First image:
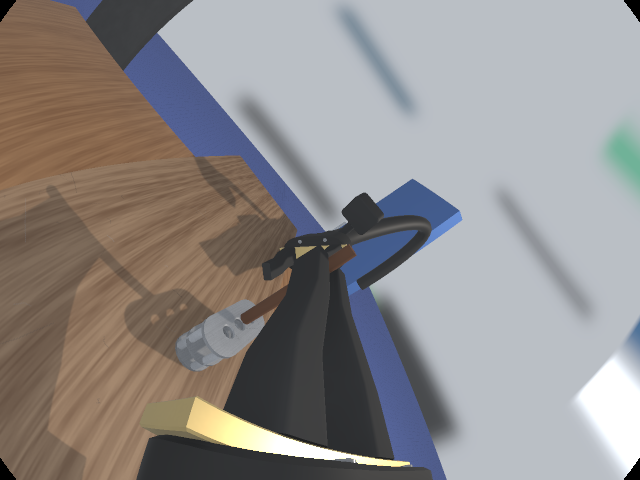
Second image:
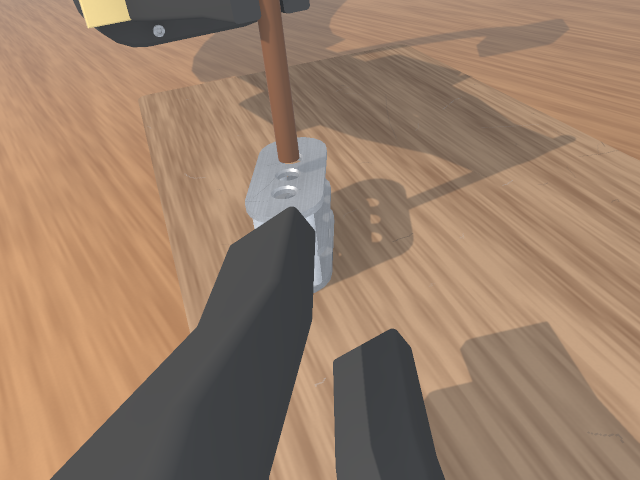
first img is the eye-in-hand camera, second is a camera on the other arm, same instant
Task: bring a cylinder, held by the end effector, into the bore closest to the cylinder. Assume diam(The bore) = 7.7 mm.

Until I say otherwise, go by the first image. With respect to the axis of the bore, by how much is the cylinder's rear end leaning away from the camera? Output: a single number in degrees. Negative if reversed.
1
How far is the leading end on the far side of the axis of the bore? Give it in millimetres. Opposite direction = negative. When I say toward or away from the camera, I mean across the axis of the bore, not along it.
-1
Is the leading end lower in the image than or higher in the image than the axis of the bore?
higher
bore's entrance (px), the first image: (239, 324)
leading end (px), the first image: (244, 319)
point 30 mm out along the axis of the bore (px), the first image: (275, 302)
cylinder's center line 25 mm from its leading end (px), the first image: (274, 300)
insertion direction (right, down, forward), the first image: [-0.81, 0.55, 0.20]
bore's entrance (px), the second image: (288, 174)
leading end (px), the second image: (289, 158)
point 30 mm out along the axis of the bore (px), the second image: (275, 91)
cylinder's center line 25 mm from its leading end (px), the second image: (279, 88)
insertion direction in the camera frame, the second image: [0.10, 0.84, 0.53]
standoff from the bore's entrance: 6 mm
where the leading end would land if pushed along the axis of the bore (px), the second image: (291, 173)
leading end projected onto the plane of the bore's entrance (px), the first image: (238, 322)
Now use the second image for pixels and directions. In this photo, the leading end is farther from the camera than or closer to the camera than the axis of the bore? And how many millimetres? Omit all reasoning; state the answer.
1 mm farther
